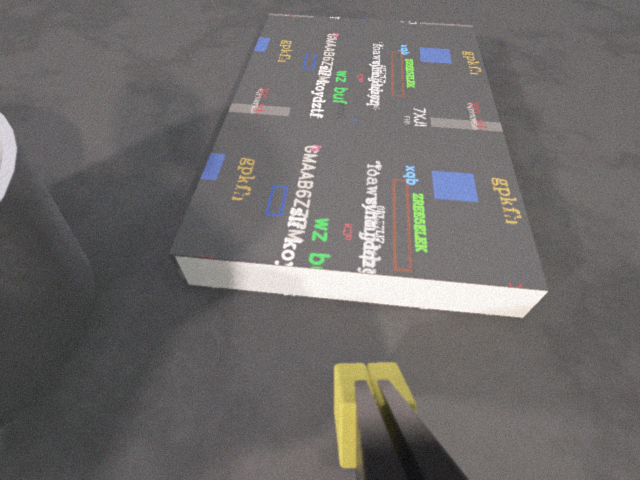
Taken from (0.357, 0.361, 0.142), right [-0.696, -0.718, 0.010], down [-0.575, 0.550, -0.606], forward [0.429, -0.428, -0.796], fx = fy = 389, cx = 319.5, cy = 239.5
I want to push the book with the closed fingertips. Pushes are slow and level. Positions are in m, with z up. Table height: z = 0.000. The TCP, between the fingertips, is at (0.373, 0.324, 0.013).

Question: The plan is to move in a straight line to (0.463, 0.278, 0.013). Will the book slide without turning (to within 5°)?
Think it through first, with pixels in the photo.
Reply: The push goes from (365, 390) to (287, 178).
In the photo, it goes mostly up.
The center of mass is at (361, 125). Projected to the push's height, it's at (362, 121).
The push's line passes left of the center of mass.
Pushing up, left of the center of mass, turns it clockwise.
Answer: No

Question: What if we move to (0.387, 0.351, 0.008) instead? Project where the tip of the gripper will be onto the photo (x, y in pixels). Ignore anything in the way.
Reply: (271, 423)
